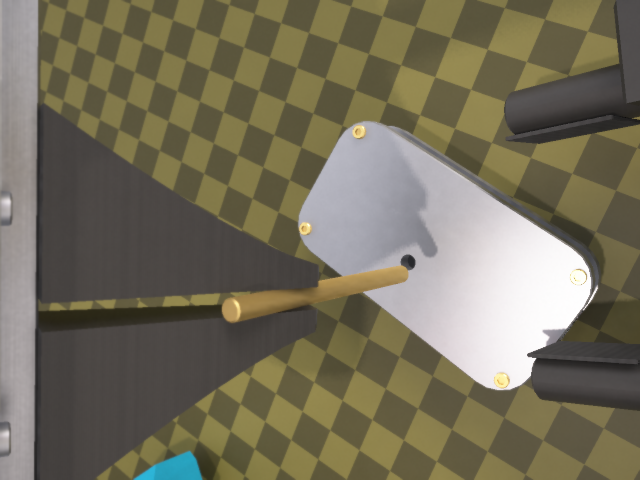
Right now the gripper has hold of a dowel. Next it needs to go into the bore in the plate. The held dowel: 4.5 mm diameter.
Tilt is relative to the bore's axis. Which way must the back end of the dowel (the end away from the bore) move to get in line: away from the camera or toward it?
Toward it

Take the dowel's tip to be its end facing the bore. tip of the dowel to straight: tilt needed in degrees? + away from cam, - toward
+6°

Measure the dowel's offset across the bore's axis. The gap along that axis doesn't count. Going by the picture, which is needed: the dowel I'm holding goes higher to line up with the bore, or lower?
higher

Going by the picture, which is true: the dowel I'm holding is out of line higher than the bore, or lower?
lower

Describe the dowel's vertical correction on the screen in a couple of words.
Move it up

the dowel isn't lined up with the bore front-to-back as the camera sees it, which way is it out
forward, toward the camera

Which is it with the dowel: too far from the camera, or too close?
Too close to the camera, 6.6 mm.
